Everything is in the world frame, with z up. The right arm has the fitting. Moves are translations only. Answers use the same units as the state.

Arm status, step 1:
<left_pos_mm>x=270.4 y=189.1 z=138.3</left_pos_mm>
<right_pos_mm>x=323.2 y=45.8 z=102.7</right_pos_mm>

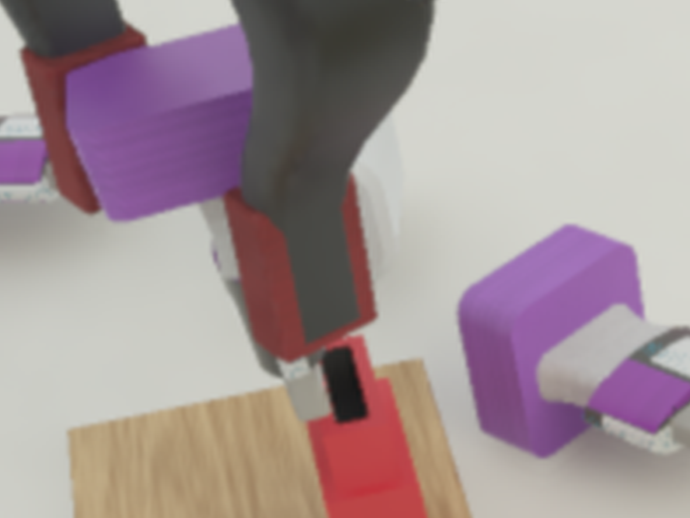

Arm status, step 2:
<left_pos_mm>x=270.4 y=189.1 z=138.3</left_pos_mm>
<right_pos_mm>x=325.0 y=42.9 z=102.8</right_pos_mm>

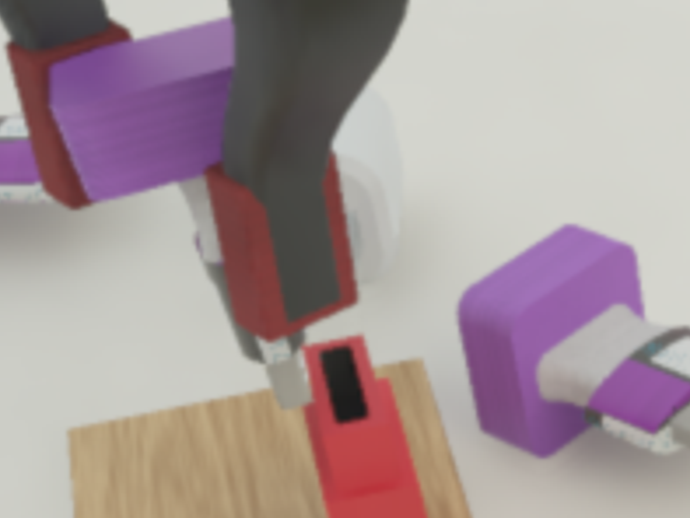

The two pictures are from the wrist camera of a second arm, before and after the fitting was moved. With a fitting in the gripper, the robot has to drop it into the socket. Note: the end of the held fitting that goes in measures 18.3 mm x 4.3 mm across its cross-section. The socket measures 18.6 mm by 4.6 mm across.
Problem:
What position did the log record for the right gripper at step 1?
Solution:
x=323.2 y=45.8 z=102.7

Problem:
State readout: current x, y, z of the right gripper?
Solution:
x=325.0 y=42.9 z=102.8

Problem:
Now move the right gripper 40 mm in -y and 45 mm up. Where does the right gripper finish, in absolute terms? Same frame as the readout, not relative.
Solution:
x=325.0 y=2.9 z=147.8
